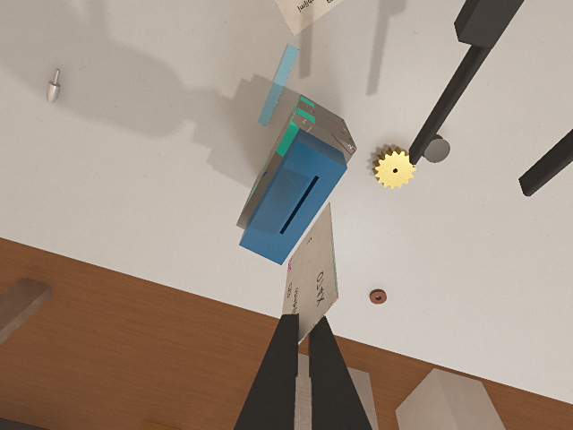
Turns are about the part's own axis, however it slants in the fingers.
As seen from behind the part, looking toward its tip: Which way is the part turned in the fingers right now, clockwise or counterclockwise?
Clockwise
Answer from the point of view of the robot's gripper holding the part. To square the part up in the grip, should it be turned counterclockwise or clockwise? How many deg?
29 deg counterclockwise
